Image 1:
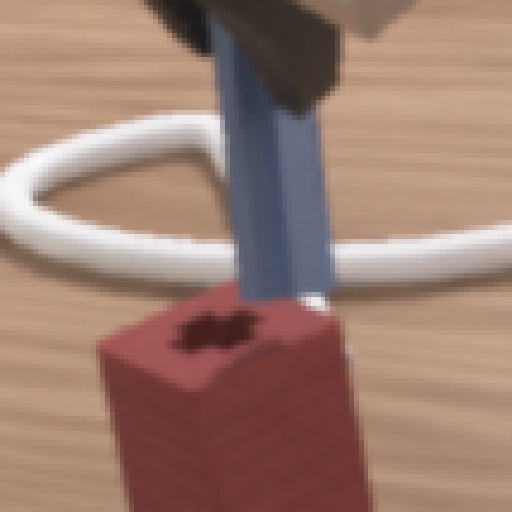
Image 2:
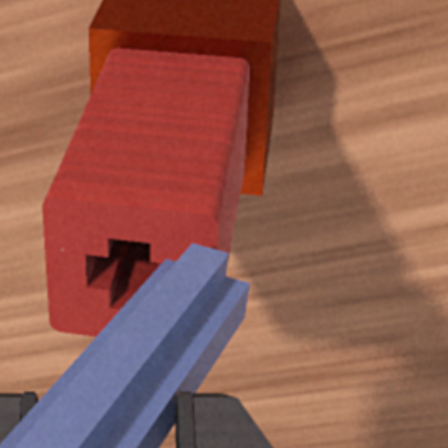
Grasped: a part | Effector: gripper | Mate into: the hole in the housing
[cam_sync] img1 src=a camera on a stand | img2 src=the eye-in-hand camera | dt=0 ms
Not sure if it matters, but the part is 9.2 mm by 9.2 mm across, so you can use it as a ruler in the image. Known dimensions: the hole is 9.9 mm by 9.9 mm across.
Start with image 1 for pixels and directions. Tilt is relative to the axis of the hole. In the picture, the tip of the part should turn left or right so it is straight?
right

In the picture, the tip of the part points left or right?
left

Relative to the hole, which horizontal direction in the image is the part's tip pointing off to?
Left

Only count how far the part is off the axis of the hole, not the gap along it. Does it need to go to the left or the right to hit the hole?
left

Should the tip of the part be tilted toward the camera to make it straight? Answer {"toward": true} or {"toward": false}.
{"toward": false}

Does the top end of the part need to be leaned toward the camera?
Yes

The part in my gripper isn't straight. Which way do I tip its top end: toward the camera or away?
Toward the camera.

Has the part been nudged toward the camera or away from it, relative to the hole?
Toward it

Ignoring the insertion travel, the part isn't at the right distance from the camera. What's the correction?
Move it farther from the camera.

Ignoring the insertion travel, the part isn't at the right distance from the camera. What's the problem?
It's too close to the camera.
